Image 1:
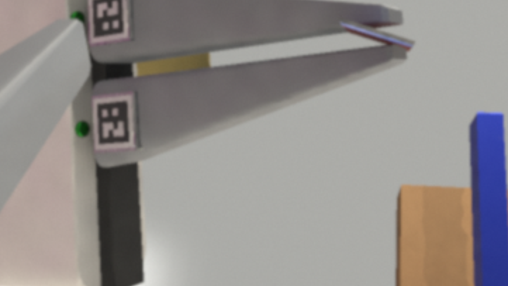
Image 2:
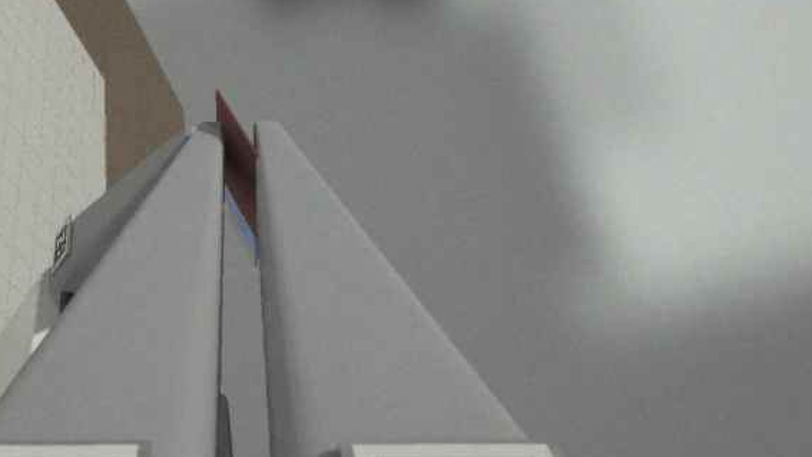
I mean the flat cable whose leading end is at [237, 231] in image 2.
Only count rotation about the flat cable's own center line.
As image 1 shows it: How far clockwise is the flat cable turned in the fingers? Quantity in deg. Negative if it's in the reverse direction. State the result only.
23
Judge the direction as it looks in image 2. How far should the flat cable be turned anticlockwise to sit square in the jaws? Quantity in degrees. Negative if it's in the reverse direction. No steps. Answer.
-23
